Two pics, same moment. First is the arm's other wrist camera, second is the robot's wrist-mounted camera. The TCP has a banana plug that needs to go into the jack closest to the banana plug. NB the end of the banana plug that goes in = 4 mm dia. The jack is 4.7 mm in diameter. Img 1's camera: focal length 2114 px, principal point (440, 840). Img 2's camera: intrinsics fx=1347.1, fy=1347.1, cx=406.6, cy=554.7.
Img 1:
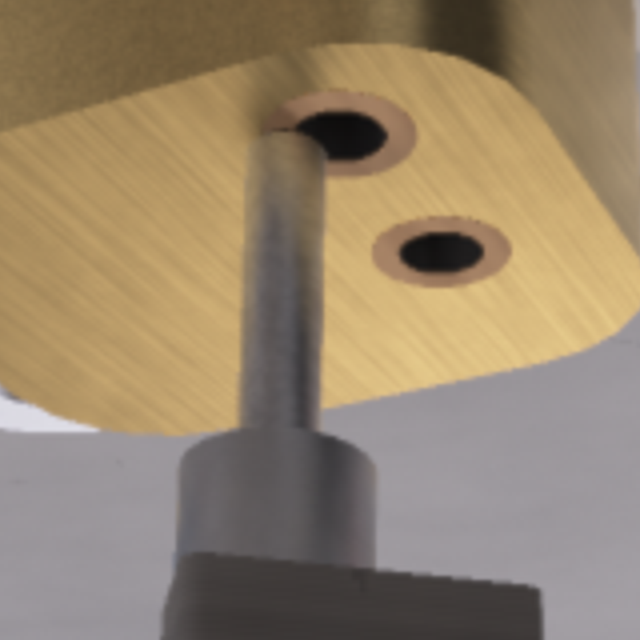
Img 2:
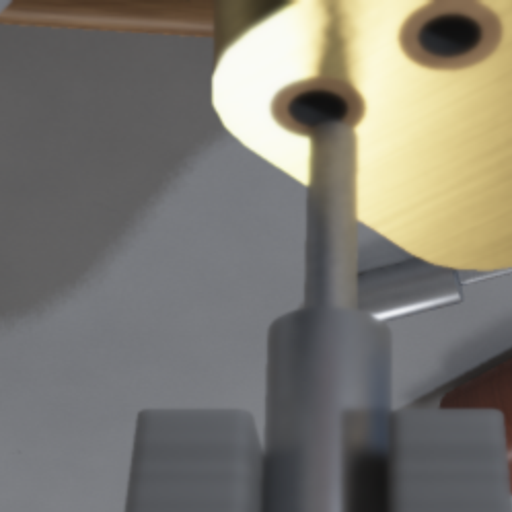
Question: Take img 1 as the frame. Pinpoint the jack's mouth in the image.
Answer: (339, 135)

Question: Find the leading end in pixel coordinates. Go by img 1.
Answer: (286, 146)

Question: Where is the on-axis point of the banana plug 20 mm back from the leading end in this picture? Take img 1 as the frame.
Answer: (277, 512)

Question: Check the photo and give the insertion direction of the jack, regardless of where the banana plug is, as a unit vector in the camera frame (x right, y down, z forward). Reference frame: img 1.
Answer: [-0.02, -0.97, 0.24]

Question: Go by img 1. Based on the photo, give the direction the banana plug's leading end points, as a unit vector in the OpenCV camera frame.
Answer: [0.00, -0.96, 0.29]

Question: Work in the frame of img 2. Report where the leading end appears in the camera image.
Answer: (333, 130)

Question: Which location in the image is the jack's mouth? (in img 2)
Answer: (318, 108)

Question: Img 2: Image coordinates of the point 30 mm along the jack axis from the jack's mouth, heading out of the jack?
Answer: (330, 463)

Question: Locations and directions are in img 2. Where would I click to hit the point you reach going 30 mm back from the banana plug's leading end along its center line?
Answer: (327, 484)

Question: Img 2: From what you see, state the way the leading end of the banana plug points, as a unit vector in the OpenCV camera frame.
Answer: [0.00, -0.96, 0.29]

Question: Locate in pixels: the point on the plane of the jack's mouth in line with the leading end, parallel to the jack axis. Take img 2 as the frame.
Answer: (333, 127)

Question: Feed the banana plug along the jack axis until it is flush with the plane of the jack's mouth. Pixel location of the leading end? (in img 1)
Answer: (286, 141)

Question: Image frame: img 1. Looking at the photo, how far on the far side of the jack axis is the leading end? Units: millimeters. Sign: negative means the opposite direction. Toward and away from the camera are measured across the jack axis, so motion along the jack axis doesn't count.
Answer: 0.6

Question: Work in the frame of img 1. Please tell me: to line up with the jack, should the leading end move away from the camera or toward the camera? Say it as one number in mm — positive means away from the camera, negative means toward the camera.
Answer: -0.6

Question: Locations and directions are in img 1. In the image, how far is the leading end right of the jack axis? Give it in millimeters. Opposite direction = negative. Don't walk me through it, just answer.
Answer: -2.7

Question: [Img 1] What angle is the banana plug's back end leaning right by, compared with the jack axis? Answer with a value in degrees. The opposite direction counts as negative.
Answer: -1

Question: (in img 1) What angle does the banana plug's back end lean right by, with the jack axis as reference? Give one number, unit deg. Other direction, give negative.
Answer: -1

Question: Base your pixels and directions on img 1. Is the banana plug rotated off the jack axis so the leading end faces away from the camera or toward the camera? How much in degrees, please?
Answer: Away, 3°

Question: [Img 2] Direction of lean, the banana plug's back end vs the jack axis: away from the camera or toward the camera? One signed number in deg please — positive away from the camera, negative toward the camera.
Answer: 2

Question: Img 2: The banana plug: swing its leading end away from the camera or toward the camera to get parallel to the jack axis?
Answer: Away
